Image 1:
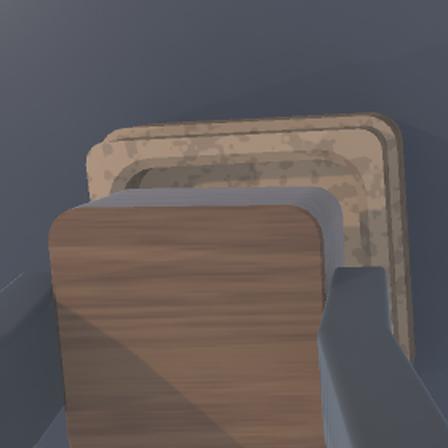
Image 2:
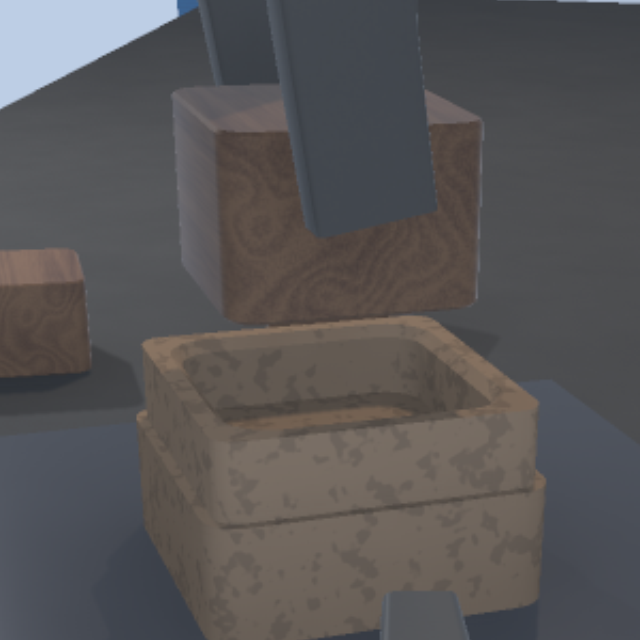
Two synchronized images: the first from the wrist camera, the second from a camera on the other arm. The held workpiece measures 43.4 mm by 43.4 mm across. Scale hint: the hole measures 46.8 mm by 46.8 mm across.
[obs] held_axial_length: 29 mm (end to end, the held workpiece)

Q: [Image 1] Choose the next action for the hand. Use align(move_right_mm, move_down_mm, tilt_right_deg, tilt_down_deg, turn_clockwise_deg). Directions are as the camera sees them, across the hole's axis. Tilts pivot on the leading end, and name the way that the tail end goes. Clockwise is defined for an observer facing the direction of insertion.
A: align(-0.1, -1.2, 0, 0, -2)
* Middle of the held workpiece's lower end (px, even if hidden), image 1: (229, 304)
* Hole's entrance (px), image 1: (245, 282)
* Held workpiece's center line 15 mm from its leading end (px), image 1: (211, 322)
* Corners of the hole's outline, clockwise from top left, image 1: (114, 170), (354, 158), (370, 390), (141, 400)
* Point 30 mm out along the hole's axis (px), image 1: (211, 314)
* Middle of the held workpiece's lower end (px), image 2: (325, 282)
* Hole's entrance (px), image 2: (332, 372)
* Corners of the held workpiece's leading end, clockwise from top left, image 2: (180, 260), (403, 245), (482, 307), (232, 327)
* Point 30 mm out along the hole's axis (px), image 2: (330, 199)
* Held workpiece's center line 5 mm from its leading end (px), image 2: (324, 253)
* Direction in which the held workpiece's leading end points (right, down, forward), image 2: [-0.02, 0.87, 0.49]
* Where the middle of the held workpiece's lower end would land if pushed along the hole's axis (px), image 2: (326, 372)
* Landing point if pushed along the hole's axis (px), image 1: (246, 288)
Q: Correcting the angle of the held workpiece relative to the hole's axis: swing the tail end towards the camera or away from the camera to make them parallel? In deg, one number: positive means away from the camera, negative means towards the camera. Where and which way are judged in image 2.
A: 0
